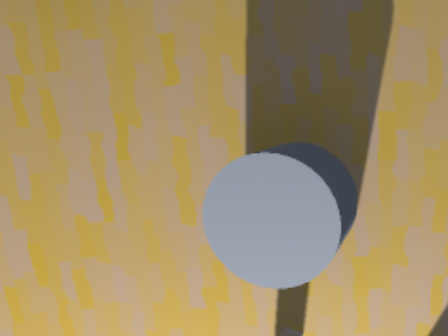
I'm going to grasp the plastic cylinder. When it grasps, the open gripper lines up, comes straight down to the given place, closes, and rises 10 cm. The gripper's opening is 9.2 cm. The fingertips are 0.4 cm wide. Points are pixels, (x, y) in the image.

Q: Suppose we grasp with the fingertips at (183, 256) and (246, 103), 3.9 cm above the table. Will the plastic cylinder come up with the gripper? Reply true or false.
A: false
